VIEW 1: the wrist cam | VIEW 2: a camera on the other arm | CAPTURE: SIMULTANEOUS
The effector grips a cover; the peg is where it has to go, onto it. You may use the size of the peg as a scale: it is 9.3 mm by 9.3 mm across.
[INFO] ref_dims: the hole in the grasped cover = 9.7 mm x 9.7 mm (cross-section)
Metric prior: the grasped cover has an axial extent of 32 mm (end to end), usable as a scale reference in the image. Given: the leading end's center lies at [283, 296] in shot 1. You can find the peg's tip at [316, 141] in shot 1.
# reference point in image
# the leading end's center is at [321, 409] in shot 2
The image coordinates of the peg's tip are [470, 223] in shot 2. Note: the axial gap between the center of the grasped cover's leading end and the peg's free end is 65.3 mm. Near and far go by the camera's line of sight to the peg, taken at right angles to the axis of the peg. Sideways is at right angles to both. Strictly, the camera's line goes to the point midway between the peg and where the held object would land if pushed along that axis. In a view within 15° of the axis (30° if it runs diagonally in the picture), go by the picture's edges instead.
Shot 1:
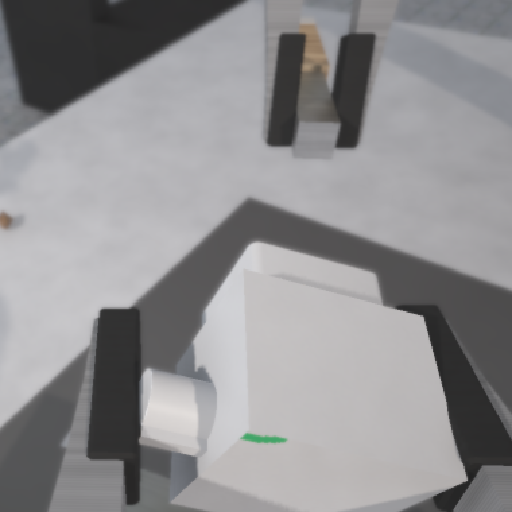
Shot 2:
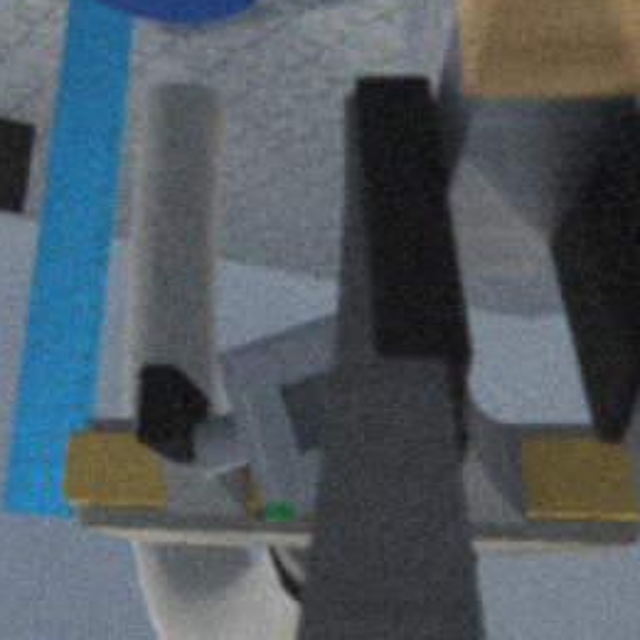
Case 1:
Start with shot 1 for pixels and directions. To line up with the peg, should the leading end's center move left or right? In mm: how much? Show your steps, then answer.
Leading end at [283, 296], peg at [316, 141]
Gap along the axis ≈ 65.3 mm
Pushed straight on, it lands at [268, 127]
Its miss has a component of 45.4 px left
Scale that way ≈ 4.42 px/mm
Offset = 45.4 / 4.42 = 10.3 mm
Answer: right, 10.3 mm

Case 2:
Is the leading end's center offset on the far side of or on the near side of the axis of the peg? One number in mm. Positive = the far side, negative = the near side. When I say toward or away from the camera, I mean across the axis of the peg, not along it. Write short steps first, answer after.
Shot 1: leading end at [283, 296], peg at [316, 141]
Shot 2: leading end at [321, 409], peg at [470, 223]
Let g be the gap along the axis, d the offset away from shot 1's camera, and s the offset to the right in shot 1
s ≈ -10.3 mm
In shot 1 it looks 21.8 mm out along the axis: 0.43 g + 0.9 d + 0.07 s = 21.8
In shot 2 it looks 32.6 mm out along the axis: 0.39 g - 0.91 d - 0.13 s = 32.6
Solving: g = 65.5 mm, d = -6.3 mm
Answer: -6.3

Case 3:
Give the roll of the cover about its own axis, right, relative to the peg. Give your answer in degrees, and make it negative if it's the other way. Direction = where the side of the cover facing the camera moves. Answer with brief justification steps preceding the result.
Across its leading end, its midline runs from [223, 280] to [341, 311]
Matched to the peg, that would run from [218, 293] to [350, 299]
So it's rolled about 18° right
Answer: 18

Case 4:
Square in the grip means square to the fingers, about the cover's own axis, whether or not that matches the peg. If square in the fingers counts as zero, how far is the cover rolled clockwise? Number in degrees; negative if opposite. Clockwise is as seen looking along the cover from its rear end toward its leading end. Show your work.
Across its leading end, its midline runs from [223, 280] to [341, 311]
Square in the fingers, that would run from [218, 293] to [350, 299]
So it's rolled about 18° clockwise
Answer: 18

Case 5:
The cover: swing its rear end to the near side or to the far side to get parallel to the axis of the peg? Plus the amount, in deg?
near side, 12 degrees
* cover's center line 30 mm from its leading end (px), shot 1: [299, 478]
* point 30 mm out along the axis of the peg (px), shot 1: [330, 204]
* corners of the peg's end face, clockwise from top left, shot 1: [299, 122], [340, 123], [332, 159], [293, 158]
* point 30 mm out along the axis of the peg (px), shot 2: [432, 318]
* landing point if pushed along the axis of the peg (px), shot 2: [340, 255]
